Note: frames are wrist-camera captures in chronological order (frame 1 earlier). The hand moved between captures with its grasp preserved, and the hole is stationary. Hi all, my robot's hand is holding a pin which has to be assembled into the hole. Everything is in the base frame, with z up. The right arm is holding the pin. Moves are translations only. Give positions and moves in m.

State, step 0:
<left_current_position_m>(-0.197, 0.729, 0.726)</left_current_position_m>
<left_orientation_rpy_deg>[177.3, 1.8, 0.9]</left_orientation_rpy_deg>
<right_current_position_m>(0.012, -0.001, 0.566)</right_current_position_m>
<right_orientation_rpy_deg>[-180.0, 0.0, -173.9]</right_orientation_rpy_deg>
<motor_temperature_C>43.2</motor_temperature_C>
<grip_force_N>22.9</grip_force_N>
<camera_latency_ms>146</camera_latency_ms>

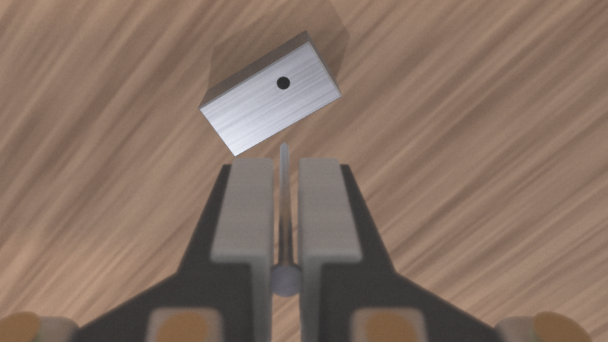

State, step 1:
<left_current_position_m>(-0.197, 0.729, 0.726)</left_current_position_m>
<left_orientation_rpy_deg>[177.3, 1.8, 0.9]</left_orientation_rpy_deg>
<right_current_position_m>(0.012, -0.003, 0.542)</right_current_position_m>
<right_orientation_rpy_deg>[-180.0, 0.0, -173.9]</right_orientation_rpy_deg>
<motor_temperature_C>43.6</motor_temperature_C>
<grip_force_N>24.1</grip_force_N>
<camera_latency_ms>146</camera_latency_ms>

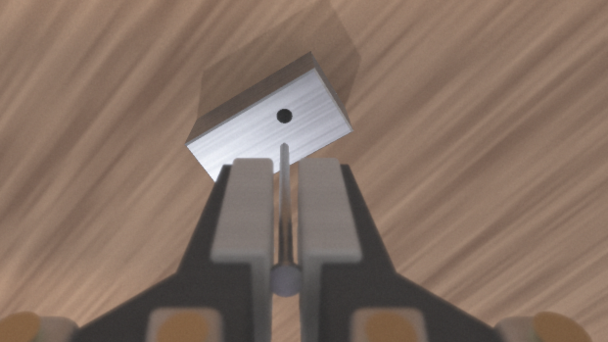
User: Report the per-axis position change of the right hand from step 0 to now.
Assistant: (0.000, -0.002, -0.024)
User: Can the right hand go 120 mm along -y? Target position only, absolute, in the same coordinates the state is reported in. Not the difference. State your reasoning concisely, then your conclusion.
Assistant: Now at (0.012, -0.003, 0.542)
Move by (0.000, -0.120, 0.000)
x: 0.012 + 0.000 = 0.012
y: -0.003 - 0.120 = -0.123
z: 0.542 + 0.000 = 0.542
Answer: (0.012, -0.123, 0.542)
